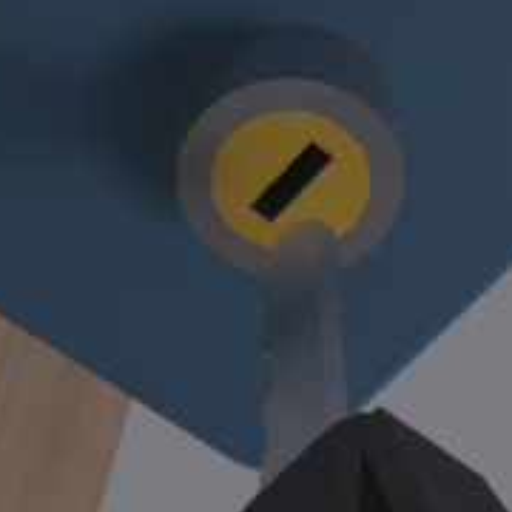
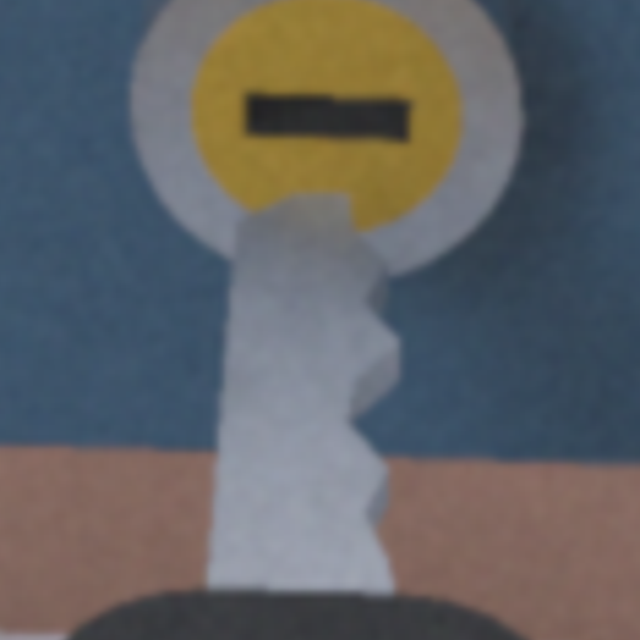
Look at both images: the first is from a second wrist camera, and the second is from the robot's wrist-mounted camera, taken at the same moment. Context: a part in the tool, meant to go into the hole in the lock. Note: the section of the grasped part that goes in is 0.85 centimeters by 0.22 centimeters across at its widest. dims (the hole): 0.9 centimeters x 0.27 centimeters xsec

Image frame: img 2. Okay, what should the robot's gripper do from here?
It's lined up and straight, so slide it straight in.
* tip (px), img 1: (293, 239)
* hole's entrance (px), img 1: (291, 182)
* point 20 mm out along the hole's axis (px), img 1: (295, 305)
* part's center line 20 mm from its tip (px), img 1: (297, 374)
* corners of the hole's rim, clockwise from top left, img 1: (311, 140), (334, 157), (271, 223), (248, 206)
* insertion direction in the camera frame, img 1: [-0.08, -0.66, 0.74]
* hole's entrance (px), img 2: (327, 116)
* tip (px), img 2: (322, 212)
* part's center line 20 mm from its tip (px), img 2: (312, 441)
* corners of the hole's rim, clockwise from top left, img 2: (242, 90), (412, 97), (410, 142), (242, 135)
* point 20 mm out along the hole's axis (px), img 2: (317, 326)
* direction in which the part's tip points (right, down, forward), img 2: [-0.04, -0.66, 0.75]
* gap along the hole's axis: 9.6 mm
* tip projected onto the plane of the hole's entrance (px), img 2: (326, 116)
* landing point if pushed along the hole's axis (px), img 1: (291, 182)
